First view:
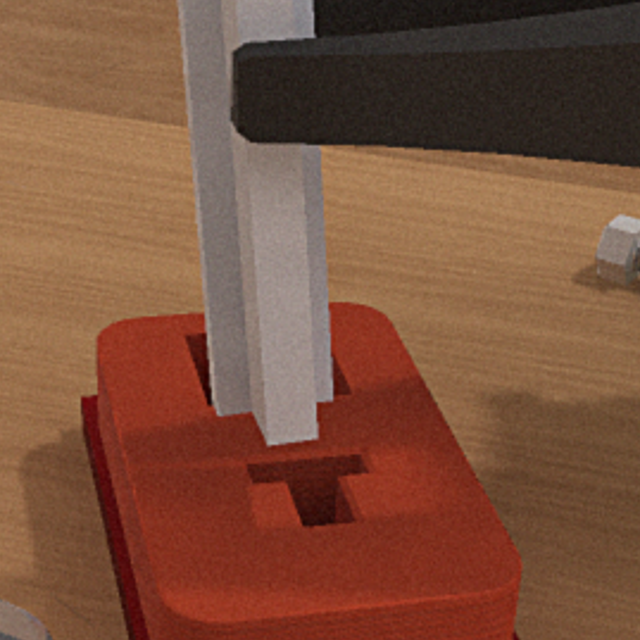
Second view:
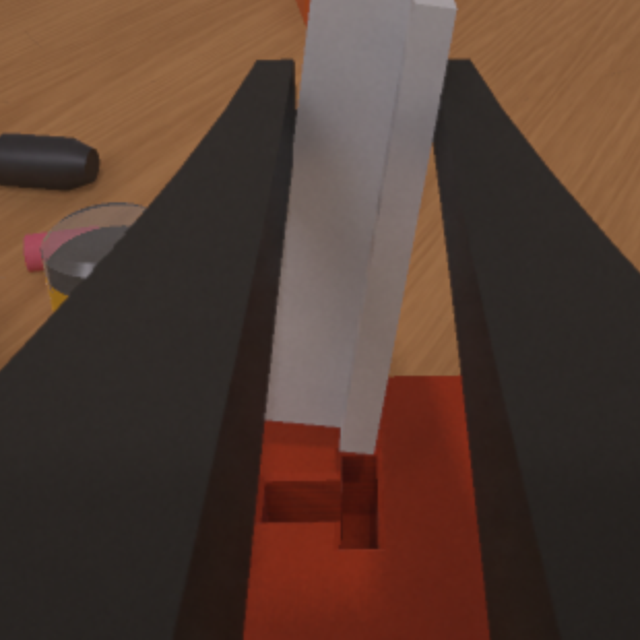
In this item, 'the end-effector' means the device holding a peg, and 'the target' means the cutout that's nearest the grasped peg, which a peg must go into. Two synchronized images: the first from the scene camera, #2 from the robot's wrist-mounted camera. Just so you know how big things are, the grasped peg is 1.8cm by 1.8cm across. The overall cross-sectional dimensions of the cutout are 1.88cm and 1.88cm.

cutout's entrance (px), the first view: x=316, y=486
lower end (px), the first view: x=280, y=417
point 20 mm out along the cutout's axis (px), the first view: x=322, y=375
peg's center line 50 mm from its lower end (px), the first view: x=258, y=86
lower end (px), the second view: x=318, y=409
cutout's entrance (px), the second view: x=320, y=496
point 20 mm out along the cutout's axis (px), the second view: x=317, y=406
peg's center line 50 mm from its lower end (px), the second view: x=359, y=131
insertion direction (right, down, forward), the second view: [0.00, 0.88, 0.48]
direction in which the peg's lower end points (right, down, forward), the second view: [-0.14, 0.90, 0.42]
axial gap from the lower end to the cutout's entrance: 13.3 mm
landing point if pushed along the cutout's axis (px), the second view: x=320, y=467
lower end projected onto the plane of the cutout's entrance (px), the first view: x=278, y=491
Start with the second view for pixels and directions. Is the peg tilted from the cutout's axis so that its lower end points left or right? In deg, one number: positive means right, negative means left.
-8
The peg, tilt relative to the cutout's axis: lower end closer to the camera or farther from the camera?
closer
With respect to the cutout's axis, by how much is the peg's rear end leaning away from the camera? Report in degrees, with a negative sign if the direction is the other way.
3
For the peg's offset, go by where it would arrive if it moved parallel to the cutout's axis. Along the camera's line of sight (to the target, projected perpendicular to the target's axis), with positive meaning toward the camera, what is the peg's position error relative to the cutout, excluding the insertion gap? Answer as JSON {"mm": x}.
{"mm": -6.2}
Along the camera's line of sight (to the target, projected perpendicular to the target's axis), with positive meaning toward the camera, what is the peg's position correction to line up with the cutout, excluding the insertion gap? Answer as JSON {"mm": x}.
{"mm": 6.2}
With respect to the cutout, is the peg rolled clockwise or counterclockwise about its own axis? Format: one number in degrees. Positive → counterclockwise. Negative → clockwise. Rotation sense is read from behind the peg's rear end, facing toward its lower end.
-1
